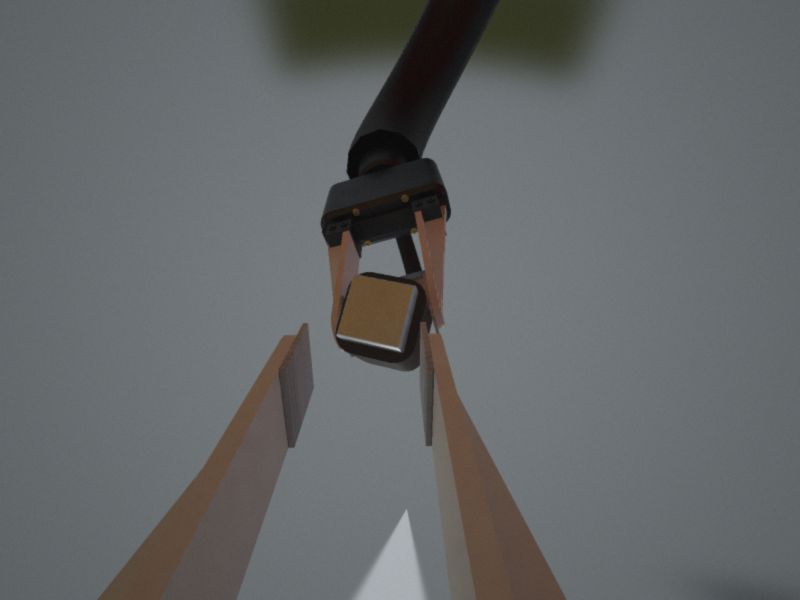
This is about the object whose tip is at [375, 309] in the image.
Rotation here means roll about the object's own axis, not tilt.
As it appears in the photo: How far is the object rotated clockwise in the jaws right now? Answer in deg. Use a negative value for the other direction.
25

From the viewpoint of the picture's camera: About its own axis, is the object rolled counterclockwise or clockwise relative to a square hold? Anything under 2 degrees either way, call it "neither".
clockwise

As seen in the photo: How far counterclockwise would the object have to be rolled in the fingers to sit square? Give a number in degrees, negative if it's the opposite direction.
25
